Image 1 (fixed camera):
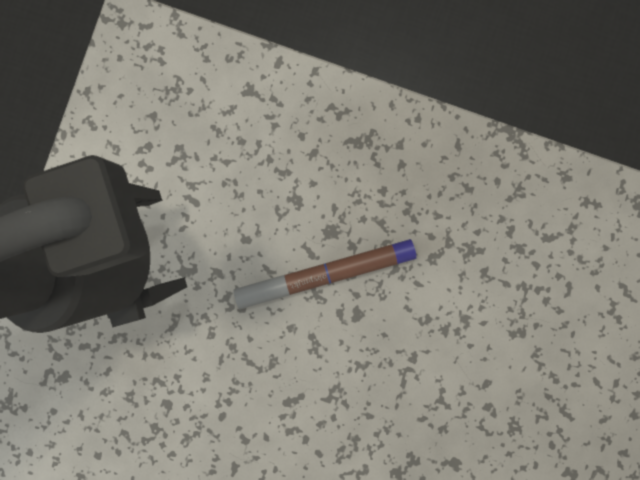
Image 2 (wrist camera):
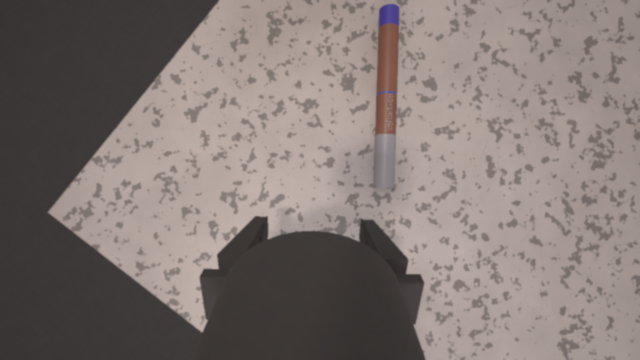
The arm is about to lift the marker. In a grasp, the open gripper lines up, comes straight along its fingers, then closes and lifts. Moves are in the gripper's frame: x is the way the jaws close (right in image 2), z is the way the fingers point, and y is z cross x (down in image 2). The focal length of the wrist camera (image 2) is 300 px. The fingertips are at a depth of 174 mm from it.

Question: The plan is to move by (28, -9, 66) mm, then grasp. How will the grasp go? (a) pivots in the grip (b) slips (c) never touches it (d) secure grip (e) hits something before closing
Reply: e

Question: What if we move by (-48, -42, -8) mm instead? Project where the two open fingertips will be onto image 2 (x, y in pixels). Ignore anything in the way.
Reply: (167, 159) and (274, 162)

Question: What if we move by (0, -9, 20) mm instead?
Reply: (272, 196) and (356, 198)

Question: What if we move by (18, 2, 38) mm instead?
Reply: (302, 199) and (378, 201)

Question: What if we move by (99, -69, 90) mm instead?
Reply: (412, 90) and (481, 92)
